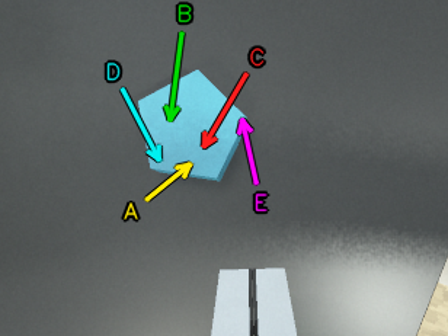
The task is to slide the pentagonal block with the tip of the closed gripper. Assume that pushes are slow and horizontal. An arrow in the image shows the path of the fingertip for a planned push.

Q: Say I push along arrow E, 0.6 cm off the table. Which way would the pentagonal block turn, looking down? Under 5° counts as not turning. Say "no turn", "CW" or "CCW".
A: CCW

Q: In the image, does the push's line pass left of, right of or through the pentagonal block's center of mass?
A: Right of it

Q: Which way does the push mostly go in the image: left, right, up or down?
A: up

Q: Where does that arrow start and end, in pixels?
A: From (256, 183) to (242, 120)
